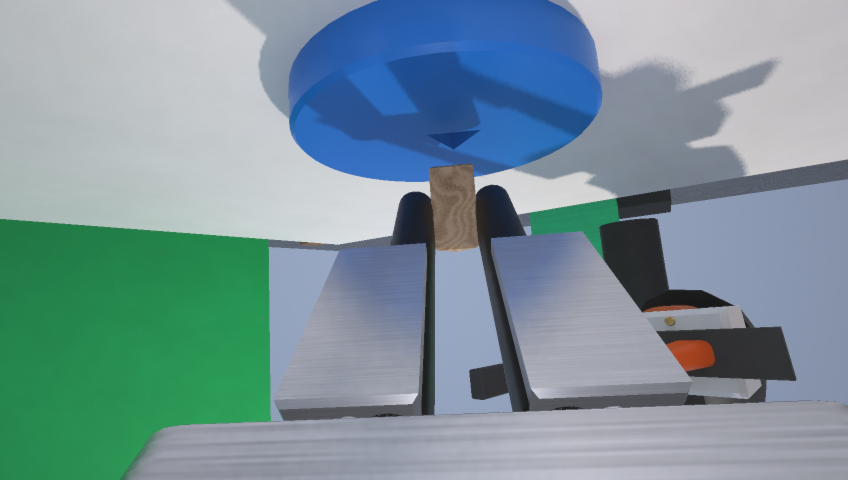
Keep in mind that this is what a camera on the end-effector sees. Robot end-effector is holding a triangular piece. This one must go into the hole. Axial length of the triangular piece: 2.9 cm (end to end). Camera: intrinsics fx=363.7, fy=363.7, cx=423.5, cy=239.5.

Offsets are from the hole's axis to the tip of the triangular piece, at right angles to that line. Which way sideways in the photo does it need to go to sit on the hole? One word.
right
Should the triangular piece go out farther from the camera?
No
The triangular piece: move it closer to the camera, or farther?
Closer
